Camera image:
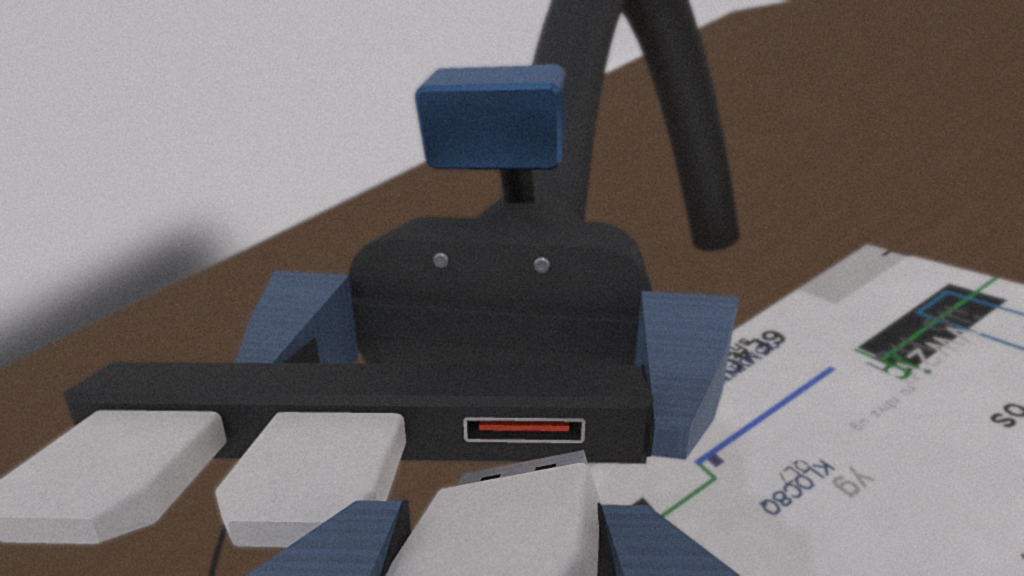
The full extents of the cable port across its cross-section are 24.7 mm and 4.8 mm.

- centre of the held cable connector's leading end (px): (525, 472)
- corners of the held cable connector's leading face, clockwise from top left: (463, 472), (583, 449), (590, 471), (470, 493)
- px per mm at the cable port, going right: 4.6
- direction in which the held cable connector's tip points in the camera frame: [0.22, -0.14, 0.97]
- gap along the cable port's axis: 13 mm
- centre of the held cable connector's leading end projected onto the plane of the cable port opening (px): (524, 430)

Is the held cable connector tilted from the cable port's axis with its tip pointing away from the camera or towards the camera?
away

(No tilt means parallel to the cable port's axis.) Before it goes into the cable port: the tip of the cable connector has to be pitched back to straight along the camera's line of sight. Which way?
Toward the lens

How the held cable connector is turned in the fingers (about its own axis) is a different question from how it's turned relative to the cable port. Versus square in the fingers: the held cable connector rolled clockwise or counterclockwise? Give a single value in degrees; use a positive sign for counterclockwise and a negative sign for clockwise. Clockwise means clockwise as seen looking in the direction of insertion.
+18

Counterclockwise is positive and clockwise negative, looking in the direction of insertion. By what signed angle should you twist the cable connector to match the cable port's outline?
-19°

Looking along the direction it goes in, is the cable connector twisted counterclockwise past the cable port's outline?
Yes.

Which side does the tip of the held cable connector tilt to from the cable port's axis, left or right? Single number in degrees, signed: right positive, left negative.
+11

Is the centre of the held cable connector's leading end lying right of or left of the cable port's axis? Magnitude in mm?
0 mm

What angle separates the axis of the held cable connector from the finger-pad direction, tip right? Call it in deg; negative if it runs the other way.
+11
